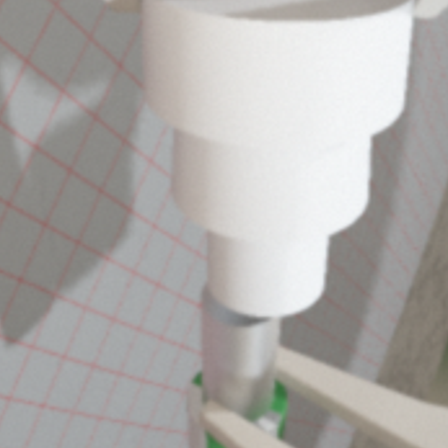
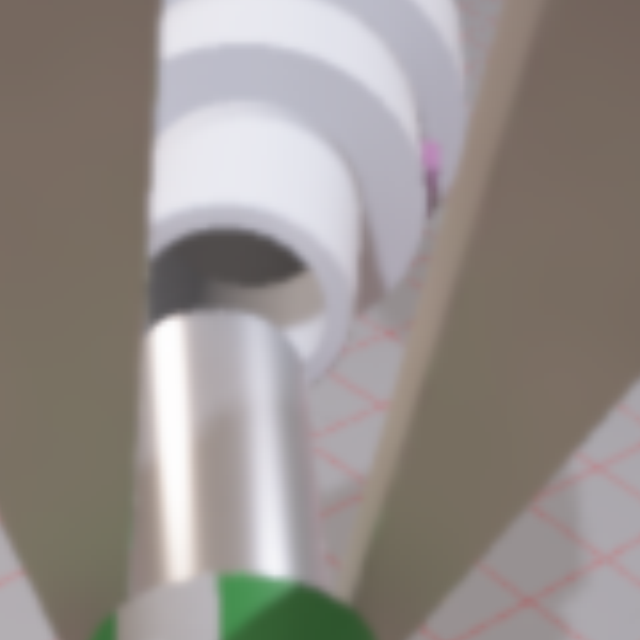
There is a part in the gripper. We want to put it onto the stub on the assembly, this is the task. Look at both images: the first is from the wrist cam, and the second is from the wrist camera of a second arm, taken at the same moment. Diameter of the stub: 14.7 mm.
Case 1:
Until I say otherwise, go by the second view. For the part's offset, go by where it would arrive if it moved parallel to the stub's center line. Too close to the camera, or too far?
Too close.
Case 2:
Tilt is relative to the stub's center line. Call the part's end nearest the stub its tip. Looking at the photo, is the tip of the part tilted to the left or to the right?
To the left.
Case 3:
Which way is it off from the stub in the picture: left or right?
Right
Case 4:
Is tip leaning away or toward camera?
toward
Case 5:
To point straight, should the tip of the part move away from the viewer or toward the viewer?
away
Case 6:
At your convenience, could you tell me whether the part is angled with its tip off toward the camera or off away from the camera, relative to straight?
Toward
